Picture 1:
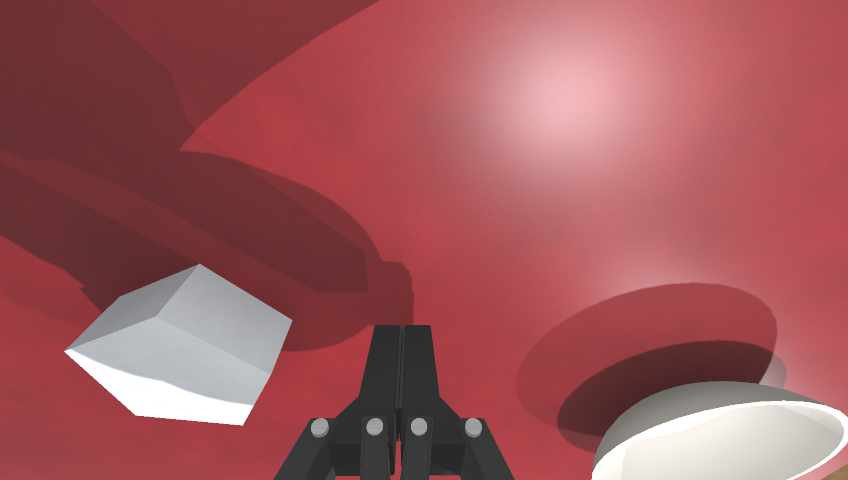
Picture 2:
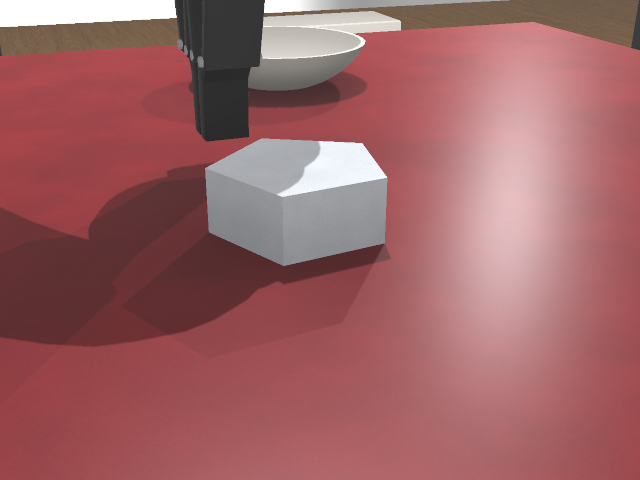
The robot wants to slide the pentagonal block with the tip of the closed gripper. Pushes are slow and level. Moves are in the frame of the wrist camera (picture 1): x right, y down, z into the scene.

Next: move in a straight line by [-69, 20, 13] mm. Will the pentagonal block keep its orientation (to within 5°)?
No.

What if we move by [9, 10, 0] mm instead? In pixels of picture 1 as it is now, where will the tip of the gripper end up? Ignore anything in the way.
[425, 368]

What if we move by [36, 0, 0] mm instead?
[495, 342]

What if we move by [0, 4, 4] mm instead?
[403, 349]

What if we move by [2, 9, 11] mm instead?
[409, 357]
